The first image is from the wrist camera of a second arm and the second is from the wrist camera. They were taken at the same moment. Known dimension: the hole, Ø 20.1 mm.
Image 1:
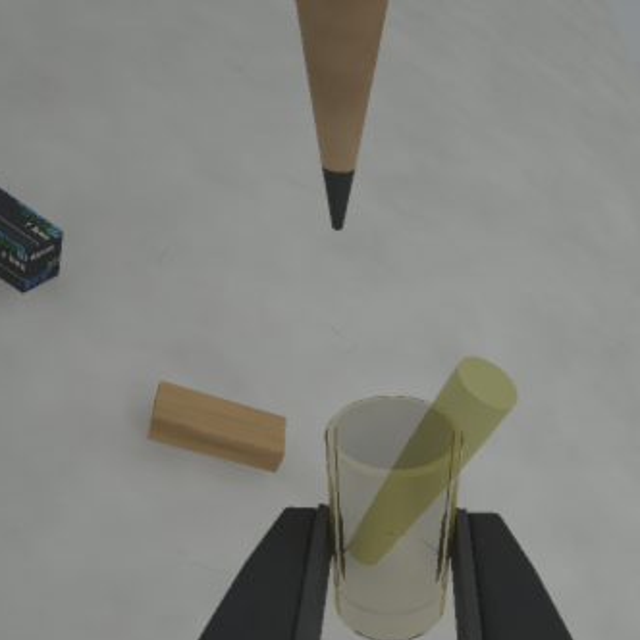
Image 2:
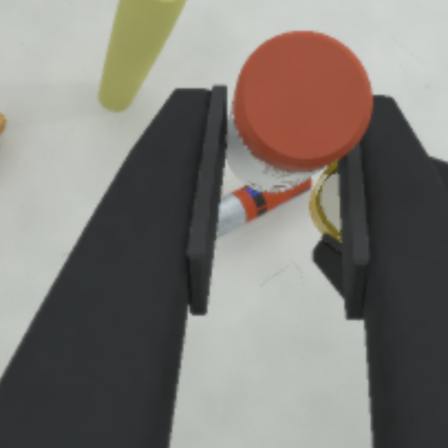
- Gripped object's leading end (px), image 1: [337, 227]
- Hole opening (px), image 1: [394, 432]
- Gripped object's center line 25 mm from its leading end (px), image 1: [340, 47]
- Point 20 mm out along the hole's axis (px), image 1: [397, 318]
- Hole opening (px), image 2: [359, 197]
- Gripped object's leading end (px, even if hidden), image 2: [256, 166]
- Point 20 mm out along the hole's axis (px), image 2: [367, 192]
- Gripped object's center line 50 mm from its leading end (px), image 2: [277, 136]
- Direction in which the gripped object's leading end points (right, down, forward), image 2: [-0.12, 0.09, 0.99]
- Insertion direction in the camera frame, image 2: [-0.02, 0.09, 1.00]
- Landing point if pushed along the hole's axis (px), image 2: [258, 175]
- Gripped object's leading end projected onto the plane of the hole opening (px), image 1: [341, 354]
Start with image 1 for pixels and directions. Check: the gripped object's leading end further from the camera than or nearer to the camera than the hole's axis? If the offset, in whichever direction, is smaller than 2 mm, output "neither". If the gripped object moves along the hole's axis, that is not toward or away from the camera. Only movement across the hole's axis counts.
Further
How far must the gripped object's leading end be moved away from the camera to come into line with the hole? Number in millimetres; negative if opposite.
-25.2
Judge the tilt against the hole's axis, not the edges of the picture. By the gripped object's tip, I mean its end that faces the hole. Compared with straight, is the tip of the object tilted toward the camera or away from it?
The tip is tilted 5° away from the camera.
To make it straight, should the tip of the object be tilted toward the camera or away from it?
The tip should be tilted 5° toward the camera.
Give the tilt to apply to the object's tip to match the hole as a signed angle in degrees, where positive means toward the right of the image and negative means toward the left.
+3°
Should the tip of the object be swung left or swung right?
It should be swung right.
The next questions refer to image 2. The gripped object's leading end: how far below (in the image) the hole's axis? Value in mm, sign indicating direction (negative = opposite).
-5.8
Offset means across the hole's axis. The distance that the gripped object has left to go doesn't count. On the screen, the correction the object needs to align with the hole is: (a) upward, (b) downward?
(b) downward
